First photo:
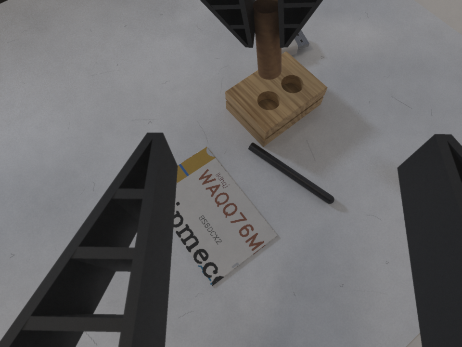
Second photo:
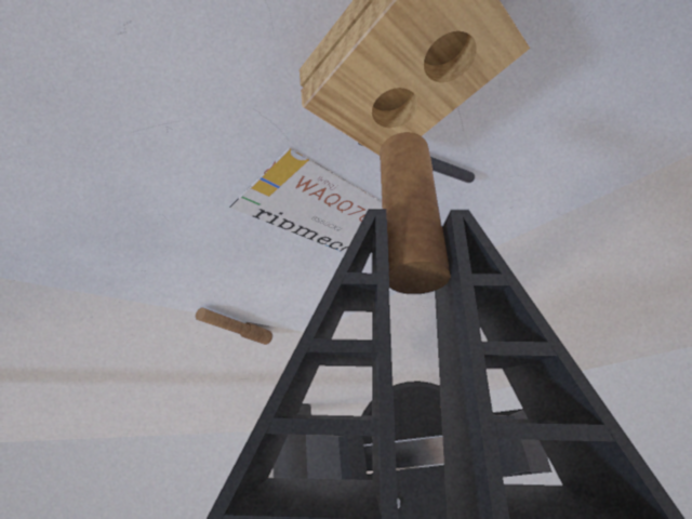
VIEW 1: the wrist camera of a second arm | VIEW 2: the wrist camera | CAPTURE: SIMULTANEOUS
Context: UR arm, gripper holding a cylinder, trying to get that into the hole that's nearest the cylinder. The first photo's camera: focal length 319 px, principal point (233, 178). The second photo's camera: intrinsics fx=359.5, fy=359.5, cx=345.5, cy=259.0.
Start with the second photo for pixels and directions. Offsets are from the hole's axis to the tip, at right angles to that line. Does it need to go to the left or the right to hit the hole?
right
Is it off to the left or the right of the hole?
left
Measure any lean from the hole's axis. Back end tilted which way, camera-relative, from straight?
Toward the camera.
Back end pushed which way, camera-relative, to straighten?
Away from the camera.
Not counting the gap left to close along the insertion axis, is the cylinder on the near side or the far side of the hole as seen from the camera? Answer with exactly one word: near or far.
near
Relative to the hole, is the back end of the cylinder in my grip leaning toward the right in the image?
No
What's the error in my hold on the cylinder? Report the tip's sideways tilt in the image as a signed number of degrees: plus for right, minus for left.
6°
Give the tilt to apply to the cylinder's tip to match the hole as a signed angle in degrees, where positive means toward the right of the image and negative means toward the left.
-6°
